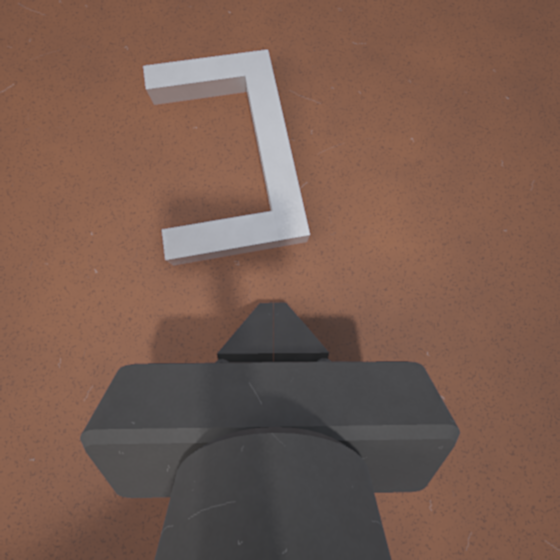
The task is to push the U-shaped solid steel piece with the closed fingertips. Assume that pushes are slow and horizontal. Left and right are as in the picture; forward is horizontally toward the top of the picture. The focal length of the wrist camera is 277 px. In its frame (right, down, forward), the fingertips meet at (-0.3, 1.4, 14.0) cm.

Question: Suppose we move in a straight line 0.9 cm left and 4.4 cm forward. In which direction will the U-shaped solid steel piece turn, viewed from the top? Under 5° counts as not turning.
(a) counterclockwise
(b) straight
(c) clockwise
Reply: b
